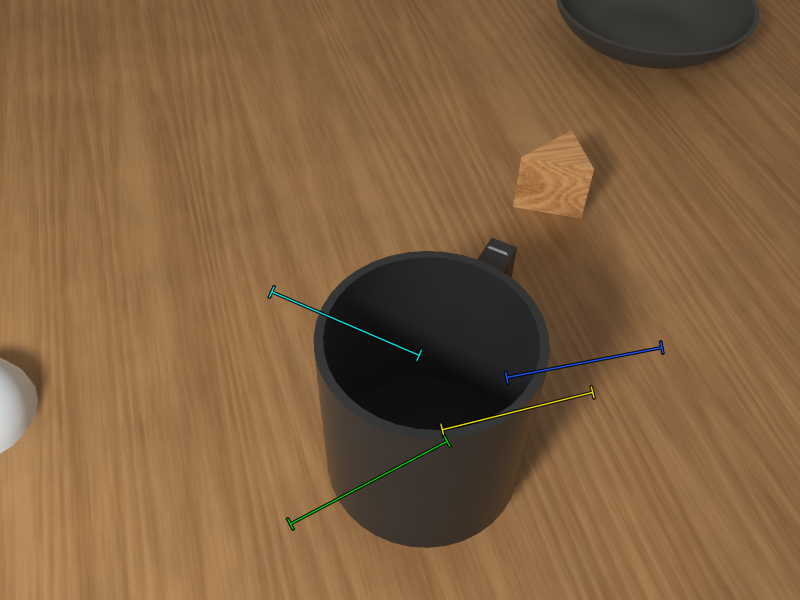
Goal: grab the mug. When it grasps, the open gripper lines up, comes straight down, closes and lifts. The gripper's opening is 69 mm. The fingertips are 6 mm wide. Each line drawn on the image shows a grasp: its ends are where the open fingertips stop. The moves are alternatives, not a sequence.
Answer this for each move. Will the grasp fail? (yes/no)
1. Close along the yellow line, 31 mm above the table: no
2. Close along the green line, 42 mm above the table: no
